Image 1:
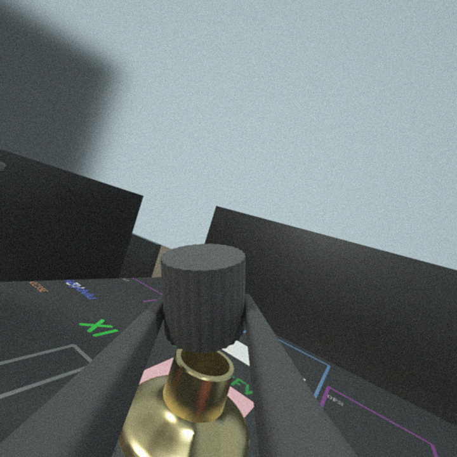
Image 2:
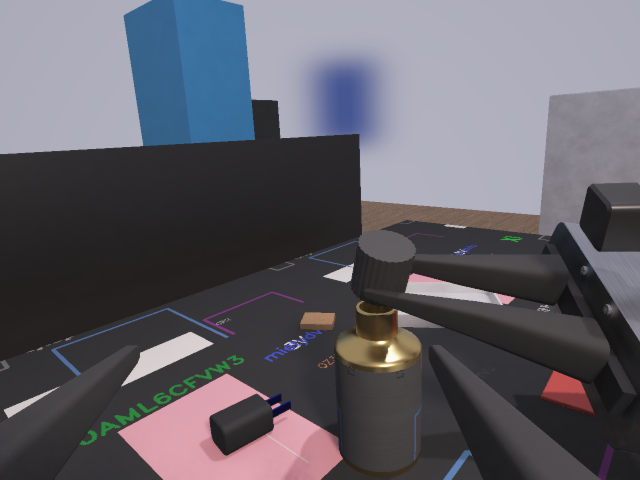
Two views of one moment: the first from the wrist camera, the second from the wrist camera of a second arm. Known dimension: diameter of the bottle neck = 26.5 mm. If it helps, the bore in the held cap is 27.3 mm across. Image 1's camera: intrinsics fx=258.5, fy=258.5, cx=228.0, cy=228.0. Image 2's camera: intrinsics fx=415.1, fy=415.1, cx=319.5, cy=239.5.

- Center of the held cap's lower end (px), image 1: (205, 326)
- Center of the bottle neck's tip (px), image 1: (205, 359)
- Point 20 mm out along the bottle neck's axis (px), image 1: (219, 314)
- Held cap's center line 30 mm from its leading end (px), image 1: (203, 258)
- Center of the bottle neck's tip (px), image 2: (376, 306)
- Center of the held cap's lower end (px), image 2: (377, 287)
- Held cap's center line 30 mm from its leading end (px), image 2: (386, 247)
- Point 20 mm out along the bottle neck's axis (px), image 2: (375, 276)
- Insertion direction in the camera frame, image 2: [0.05, 0.97, 0.25]
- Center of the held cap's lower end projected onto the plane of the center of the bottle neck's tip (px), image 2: (377, 309)
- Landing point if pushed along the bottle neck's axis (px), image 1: (195, 358)
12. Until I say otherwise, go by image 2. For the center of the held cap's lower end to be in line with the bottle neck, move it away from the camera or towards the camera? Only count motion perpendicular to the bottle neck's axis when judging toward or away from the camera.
Away
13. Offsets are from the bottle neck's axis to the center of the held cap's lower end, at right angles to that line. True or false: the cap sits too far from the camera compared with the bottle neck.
False
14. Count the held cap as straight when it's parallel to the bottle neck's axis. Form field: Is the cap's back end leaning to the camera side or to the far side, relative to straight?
The back end leans 18° to the camera side.
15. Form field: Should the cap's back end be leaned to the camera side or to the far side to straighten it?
The back end should be leaned 18° to the far side.
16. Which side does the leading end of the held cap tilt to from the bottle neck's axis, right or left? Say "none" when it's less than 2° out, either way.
Left
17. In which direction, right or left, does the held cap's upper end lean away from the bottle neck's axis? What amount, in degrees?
Right, 10°
